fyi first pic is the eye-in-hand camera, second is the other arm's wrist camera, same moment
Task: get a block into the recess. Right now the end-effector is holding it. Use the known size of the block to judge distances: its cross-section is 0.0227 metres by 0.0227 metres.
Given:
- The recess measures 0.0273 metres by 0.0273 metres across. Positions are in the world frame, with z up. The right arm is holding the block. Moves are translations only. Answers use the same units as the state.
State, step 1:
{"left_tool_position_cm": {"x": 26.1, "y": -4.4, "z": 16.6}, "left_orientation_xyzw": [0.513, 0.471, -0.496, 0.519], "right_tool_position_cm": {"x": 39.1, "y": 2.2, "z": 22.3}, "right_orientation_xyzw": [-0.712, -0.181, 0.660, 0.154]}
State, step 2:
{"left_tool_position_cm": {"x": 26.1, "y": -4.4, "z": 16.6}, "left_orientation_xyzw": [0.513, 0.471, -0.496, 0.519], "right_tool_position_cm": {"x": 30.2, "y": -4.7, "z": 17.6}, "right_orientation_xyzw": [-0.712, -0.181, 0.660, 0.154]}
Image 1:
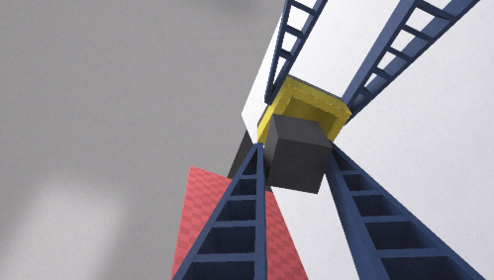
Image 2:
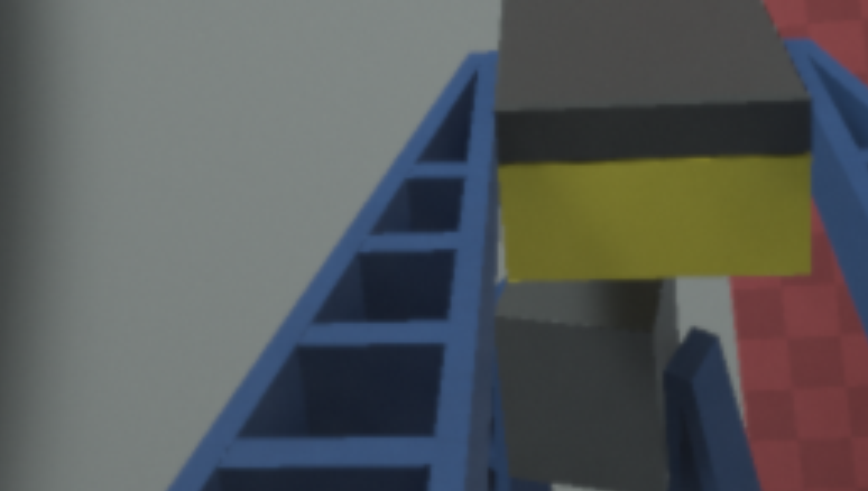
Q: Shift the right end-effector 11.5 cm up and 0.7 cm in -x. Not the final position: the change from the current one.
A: {"x": -0.7, "y": 0.0, "z": 11.5}
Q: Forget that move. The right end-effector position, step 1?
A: {"x": 39.1, "y": 2.2, "z": 22.3}
